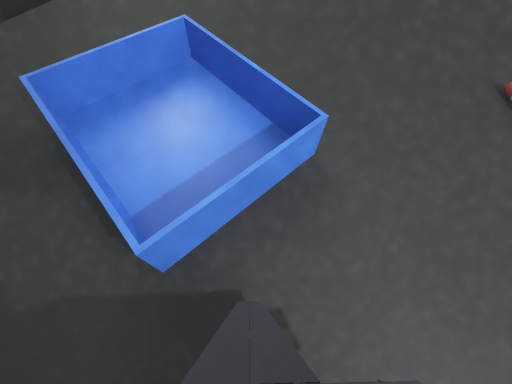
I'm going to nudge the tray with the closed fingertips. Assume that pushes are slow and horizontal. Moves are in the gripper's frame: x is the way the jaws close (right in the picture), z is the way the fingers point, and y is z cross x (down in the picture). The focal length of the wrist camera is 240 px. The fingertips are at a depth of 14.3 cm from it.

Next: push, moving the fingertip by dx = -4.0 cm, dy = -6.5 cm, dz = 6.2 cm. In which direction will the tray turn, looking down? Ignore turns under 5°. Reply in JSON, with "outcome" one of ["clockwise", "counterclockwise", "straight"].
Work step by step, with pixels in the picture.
The push goes from [249, 304] to [196, 178].
In the picture, it goes mostly up.
The center of mass is at [178, 124].
The push's line passes through the center of mass.
Pushing up, through the center of mass, slides it with almost no turn.
Answer: {"outcome": "straight"}
